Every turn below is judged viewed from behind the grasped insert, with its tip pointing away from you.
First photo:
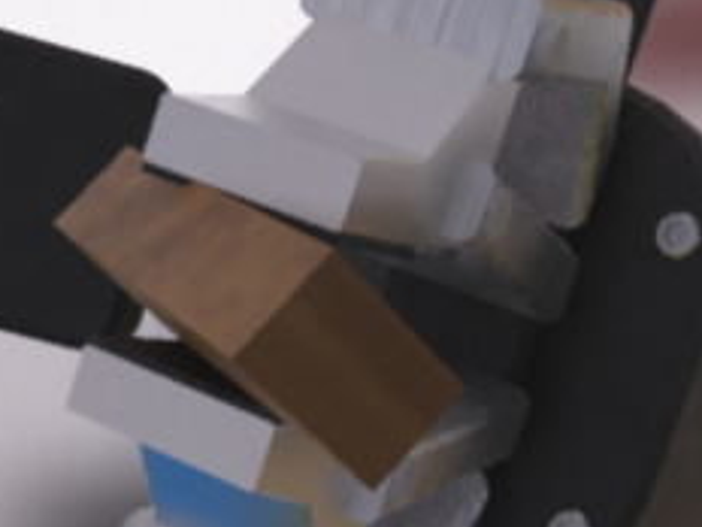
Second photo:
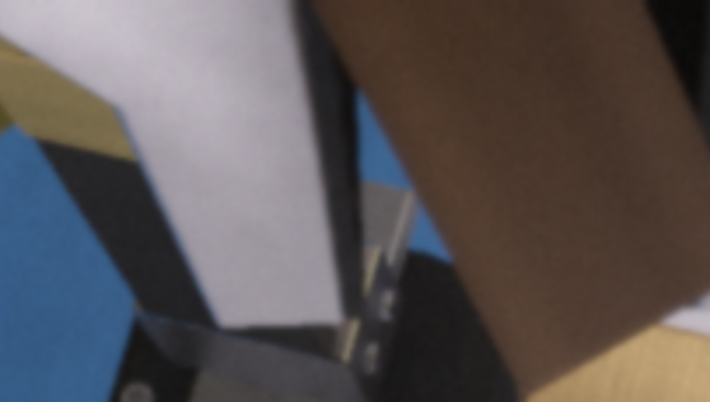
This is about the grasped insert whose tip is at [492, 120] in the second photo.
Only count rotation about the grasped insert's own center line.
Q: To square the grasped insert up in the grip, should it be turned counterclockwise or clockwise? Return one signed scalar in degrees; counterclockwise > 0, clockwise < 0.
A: -26.6
